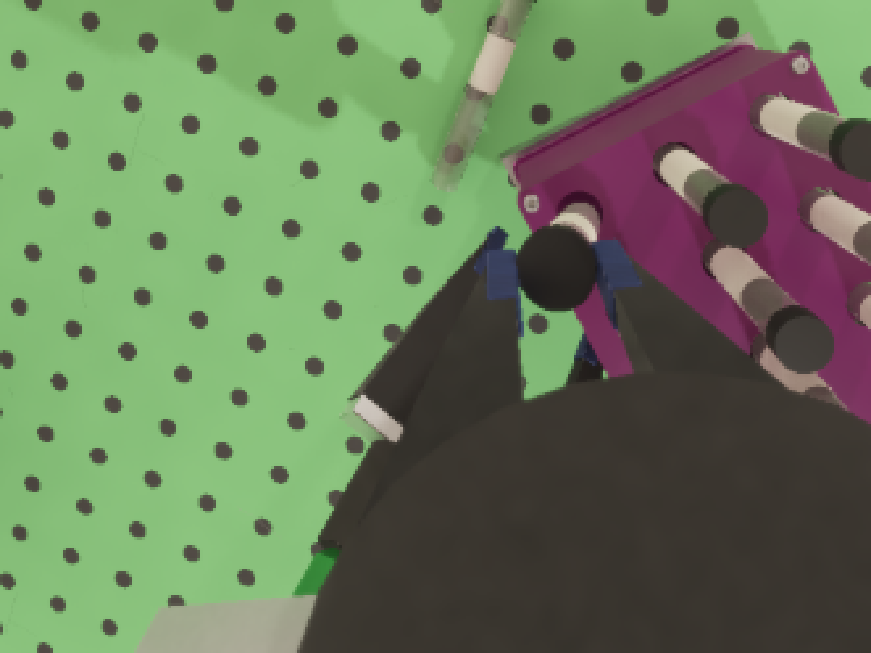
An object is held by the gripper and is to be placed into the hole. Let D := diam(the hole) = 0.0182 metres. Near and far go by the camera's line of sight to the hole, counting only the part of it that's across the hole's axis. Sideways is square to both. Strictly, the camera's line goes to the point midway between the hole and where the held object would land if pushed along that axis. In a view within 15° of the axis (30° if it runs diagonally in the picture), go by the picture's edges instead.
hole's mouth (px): (579, 214)
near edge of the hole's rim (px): (570, 192)
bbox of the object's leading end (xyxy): [564, 203, 597, 238]
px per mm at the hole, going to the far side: 2.5
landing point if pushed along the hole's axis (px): (579, 219)
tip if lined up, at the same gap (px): (580, 216)
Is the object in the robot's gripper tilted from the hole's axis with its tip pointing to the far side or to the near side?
far side
